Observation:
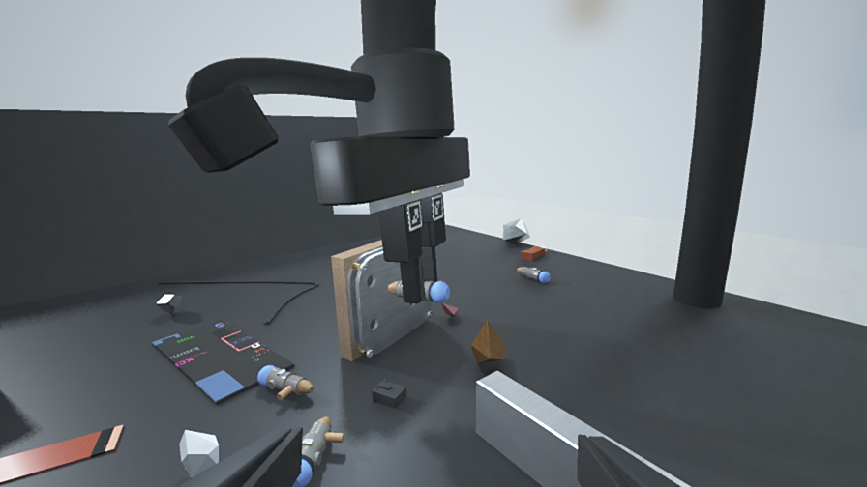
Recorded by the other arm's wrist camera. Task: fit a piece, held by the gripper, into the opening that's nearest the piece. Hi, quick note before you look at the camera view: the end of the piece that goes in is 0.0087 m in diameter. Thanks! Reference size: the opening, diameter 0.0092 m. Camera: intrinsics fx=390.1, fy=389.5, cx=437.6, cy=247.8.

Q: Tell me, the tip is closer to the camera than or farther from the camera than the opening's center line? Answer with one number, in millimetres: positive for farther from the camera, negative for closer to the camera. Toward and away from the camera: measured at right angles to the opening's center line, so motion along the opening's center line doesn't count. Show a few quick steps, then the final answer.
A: Tip at (389, 287), opening at (371, 281)
Gap along the axis ≈ 23.2 mm
Pushed straight in, it lands at (364, 281)
Its miss has a component of 6.9 px closer to the camera
Scale that way ≈ 0.93 px/mm
Offset = 6.9 / 0.93 = 7.4 mm
Answer: -7.4

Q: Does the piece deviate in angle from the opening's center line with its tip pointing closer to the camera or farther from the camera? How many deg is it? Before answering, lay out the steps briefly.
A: Tip at (389, 287)
30 mm back along its center line: (429, 291)
If it were straight, that would be at (426, 296)
The difference has a component of 2.6 px farther from the camera
At about 0.84 px/mm, that's 2.6 / 0.84 = 3.1 mm
Its back end leans asin(3.1 / 30) = 6° that way, so its tip points closer to the camera
Answer: Closer, 6°

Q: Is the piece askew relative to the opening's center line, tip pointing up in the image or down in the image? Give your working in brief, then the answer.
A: Tip at (389, 287)
30 mm back along its center line: (429, 291)
If it were straight, that would be at (426, 296)
The difference has a component of 6.0 px up in the image
At about 1.58 px/mm, that's 6.0 / 1.58 = 3.8 mm
Its back end leans asin(3.8 / 30) = 7° that way, so its tip points down in the image
Answer: Down

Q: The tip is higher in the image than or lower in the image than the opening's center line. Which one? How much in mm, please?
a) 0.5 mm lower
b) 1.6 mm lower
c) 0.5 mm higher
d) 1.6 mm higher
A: b

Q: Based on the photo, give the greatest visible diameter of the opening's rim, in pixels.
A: 13 px

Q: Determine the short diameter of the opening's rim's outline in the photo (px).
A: 8 px

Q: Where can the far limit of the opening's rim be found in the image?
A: (375, 282)

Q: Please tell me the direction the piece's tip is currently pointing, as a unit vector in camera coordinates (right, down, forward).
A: [-0.91, -0.03, 0.42]

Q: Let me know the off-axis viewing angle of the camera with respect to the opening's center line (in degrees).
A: 49°

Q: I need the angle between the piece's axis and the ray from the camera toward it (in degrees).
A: 58°
